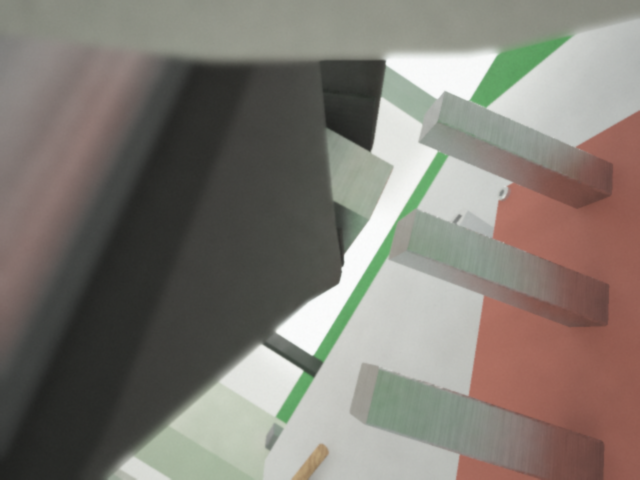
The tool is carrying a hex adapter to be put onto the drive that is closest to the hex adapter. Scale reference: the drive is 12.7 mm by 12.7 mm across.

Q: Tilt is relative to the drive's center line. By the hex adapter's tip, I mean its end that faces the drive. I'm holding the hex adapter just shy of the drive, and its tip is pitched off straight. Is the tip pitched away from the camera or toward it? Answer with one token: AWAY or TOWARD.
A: TOWARD

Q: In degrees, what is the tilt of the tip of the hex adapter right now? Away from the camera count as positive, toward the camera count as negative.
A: -3°

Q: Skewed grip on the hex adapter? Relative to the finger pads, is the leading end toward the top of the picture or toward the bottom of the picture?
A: down

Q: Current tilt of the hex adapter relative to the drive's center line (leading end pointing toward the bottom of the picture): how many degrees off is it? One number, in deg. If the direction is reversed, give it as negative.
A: 7

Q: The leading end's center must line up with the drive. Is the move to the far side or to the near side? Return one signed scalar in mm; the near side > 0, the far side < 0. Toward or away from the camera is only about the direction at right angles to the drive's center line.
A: -3.0

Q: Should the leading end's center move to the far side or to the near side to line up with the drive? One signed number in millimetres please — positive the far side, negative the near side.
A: 3.0

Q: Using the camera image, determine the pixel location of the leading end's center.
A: (363,212)

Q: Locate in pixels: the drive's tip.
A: (401,235)

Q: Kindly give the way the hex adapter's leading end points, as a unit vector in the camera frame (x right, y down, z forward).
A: [0.88, 0.47, 0.07]

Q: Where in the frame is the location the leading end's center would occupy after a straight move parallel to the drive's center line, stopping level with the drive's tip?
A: (408,229)

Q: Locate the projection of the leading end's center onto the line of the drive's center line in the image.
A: (358,218)

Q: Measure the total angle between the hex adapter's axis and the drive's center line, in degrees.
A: 8°
